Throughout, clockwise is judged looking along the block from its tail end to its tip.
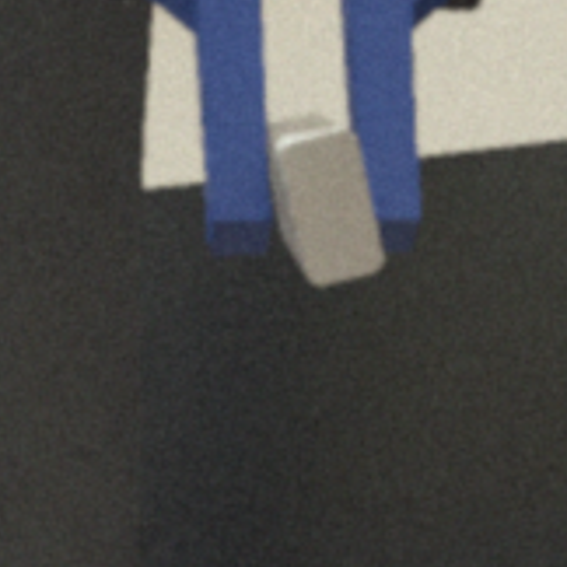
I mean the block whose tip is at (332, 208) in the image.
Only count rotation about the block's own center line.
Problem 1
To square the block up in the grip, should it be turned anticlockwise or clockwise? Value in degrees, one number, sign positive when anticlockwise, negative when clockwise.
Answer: +13
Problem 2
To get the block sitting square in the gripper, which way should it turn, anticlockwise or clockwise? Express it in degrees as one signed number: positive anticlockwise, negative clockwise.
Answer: +13
